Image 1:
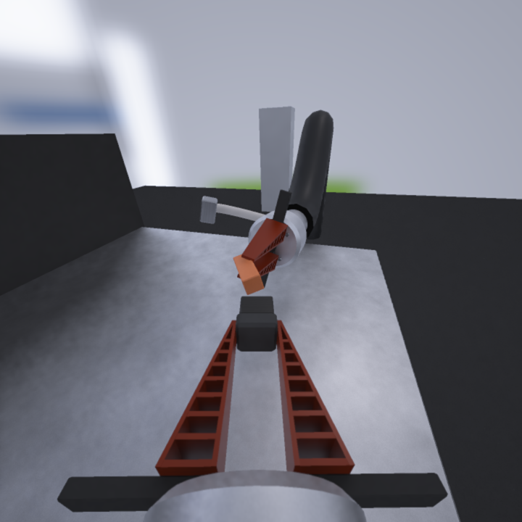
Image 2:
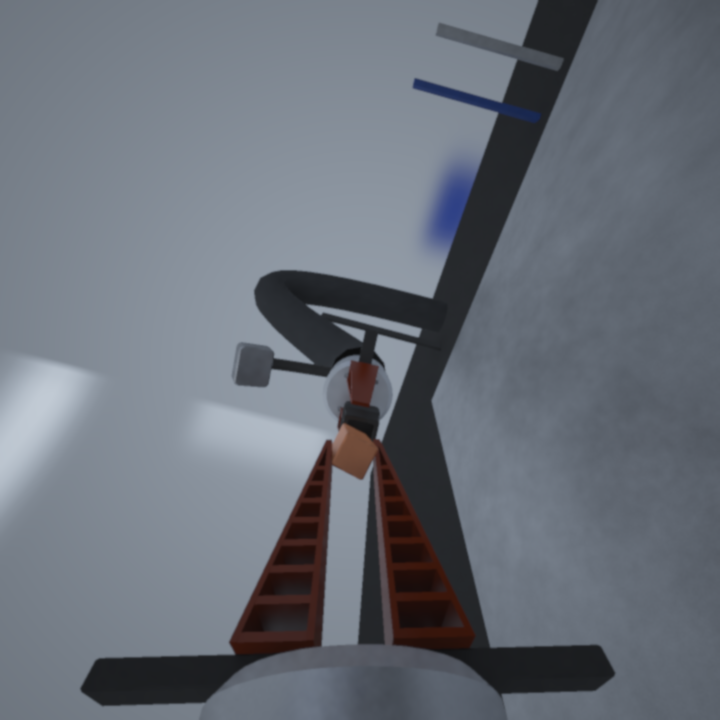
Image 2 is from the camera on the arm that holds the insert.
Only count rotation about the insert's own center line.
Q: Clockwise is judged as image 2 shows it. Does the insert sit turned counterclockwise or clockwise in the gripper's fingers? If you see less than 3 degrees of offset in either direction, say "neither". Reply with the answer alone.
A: clockwise
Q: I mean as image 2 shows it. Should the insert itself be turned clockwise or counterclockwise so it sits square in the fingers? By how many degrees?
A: counterclockwise, 28 degrees
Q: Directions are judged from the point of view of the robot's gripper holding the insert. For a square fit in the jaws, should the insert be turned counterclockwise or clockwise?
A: counterclockwise
